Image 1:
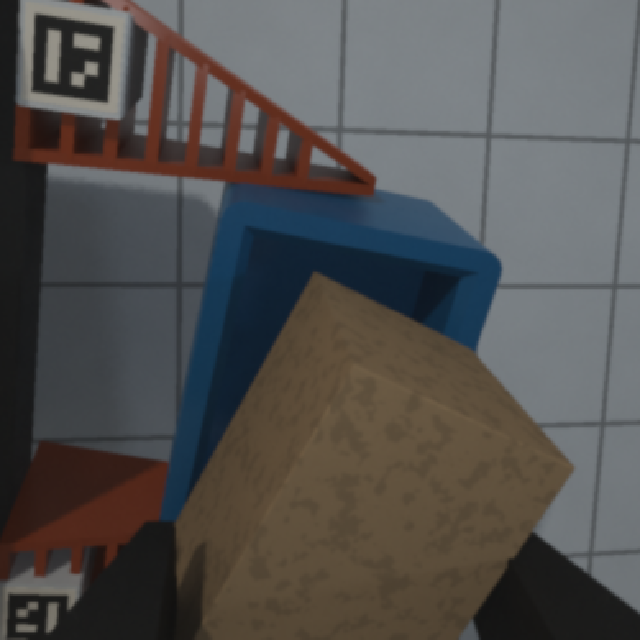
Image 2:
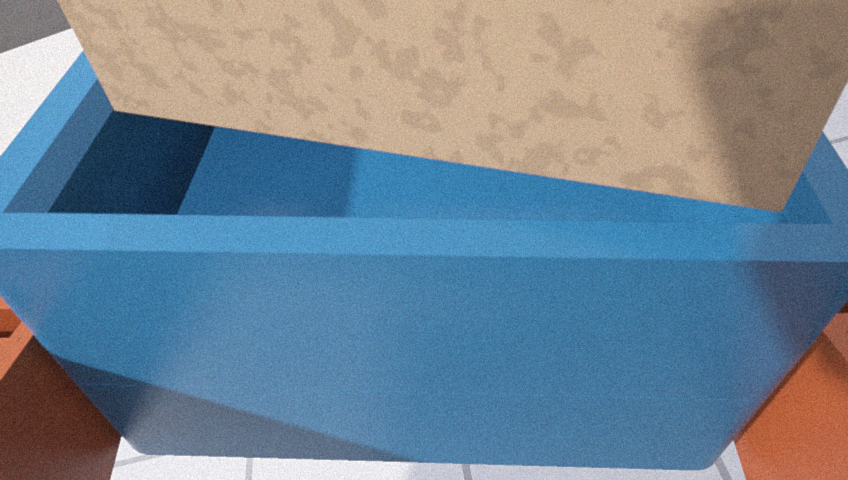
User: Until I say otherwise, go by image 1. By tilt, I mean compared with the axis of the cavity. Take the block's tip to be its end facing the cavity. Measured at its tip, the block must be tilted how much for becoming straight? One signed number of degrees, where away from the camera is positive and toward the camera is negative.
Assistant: -2°

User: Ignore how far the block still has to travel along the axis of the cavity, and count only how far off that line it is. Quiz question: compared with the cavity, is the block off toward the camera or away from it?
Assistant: Away from it

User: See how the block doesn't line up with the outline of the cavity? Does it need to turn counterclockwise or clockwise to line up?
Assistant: counterclockwise

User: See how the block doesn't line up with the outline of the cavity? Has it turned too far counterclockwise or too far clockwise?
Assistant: clockwise

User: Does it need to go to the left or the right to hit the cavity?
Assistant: right

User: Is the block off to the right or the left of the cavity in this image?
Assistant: The left

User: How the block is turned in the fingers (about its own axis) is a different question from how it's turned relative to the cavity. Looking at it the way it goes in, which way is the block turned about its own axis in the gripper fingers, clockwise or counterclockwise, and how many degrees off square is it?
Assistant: 27° clockwise
